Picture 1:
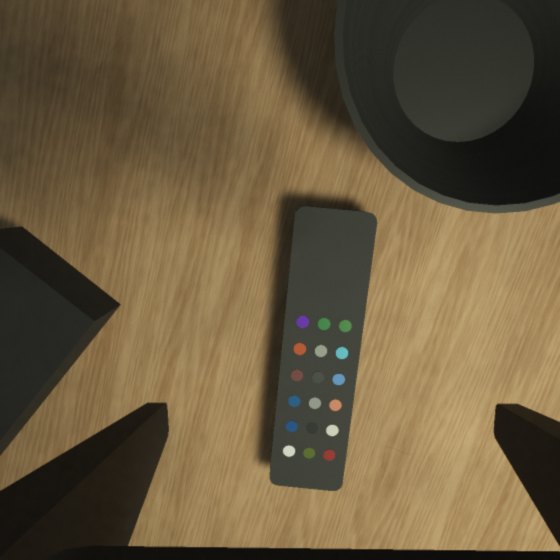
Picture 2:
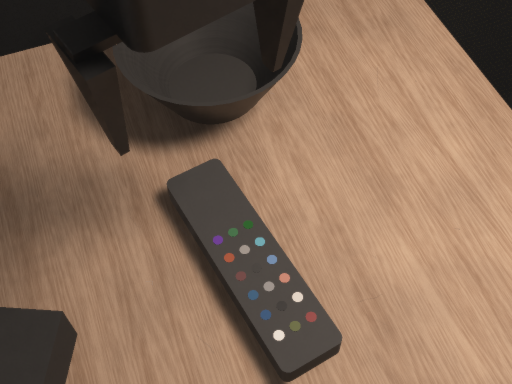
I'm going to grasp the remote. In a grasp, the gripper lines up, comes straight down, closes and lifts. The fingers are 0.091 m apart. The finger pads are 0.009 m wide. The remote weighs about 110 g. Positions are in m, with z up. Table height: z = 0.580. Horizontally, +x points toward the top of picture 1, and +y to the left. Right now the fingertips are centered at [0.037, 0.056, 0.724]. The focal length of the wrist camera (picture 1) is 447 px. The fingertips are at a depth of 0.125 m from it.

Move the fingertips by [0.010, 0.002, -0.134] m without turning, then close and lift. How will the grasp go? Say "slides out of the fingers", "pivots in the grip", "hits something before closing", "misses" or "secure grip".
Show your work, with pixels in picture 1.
Open fingertips: [228, 287] and [388, 286]
Their height above the table: 0.010 m
Way in: clear.
The fingers overlap it by 0.008 m from their tips.
Width at the pads: 0.043 m
Once gripped, the pads press on it head-on.
Weight: about 110 g
Center of mass: [319, 352], 0.040 m horizontally from the middle of where it's gripped
The pads can hold that.
Answer: secure grip
